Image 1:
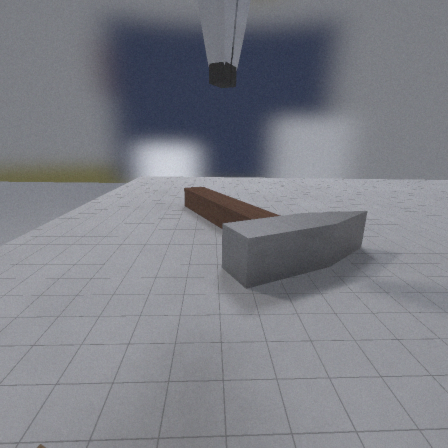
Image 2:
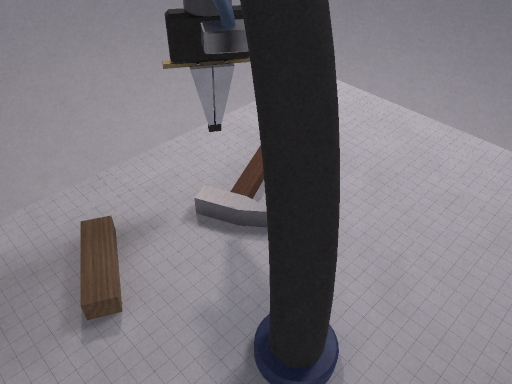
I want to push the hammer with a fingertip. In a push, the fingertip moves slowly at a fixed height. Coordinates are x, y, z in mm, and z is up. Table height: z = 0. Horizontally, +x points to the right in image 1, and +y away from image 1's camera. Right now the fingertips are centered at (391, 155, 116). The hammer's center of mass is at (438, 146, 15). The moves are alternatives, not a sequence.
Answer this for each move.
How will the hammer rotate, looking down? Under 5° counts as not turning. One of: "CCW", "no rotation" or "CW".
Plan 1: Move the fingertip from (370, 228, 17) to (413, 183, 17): CW
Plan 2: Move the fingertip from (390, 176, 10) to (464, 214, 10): CW
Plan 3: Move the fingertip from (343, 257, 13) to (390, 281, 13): CW
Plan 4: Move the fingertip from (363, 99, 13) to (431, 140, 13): no rotation
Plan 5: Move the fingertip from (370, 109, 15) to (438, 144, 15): no rotation
